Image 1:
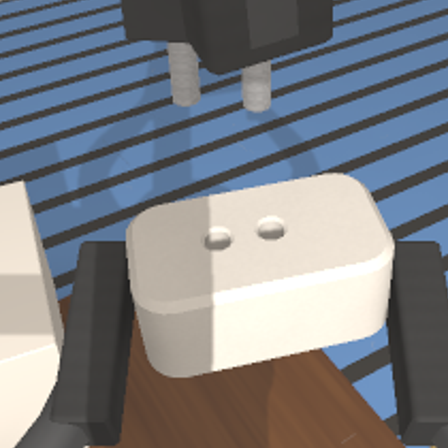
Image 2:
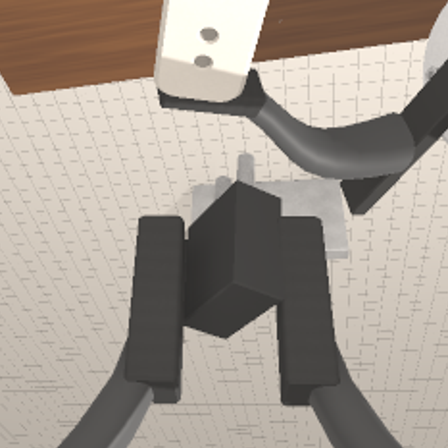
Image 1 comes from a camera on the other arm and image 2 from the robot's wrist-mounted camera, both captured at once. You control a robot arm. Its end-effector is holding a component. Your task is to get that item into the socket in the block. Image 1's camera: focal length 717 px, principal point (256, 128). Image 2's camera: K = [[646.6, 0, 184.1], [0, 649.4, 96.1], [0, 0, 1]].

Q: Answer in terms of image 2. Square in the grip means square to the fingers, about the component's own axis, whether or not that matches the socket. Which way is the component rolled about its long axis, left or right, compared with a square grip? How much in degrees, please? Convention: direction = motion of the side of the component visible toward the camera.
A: right, 31 deg
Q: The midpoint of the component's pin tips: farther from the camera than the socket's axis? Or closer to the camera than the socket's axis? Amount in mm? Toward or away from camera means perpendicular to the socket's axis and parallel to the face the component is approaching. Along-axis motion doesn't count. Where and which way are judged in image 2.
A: farther, 3 mm
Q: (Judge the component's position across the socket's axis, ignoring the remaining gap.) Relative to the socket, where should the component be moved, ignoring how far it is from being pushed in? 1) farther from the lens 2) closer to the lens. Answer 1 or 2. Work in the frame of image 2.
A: 2
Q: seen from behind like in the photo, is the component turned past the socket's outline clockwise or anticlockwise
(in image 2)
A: clockwise
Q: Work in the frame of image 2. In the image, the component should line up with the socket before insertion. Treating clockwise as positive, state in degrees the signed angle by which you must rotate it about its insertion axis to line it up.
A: -21°
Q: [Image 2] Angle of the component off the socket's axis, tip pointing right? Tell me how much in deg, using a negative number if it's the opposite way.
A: 1
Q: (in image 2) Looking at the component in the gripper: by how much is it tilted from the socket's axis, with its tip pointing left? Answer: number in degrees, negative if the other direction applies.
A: -1
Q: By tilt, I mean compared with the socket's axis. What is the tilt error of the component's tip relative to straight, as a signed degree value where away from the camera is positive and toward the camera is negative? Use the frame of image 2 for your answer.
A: +3°
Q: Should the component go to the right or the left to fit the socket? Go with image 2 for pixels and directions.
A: It should go to the left.
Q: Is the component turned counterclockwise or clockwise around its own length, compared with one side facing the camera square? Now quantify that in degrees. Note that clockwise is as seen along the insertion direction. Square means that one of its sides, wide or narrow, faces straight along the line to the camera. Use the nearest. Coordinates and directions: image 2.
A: clockwise, 30 deg
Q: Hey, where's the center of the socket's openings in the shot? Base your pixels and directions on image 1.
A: (244, 233)
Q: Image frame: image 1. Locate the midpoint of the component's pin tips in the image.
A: (221, 101)
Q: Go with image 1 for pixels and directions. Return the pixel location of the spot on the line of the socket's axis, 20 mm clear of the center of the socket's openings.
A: (235, 125)
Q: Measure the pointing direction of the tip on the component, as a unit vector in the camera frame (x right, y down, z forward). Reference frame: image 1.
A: [0.01, 0.81, 0.59]
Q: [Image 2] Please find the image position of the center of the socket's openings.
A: (205, 49)
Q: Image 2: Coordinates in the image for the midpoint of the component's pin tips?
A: (234, 170)
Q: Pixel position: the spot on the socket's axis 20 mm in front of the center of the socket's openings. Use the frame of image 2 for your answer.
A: (201, 119)
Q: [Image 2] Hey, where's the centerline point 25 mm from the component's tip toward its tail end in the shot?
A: (230, 291)
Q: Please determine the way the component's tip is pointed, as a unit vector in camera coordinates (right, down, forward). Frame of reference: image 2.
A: [0.08, -0.70, 0.71]
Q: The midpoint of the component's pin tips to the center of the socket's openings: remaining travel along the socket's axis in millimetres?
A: 29 mm
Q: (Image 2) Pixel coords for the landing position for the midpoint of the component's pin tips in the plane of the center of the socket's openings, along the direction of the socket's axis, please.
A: (235, 61)
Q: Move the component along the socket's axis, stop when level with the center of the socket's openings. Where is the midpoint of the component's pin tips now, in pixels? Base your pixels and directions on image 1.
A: (238, 273)
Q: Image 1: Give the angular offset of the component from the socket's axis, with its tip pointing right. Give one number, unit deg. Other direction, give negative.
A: -2
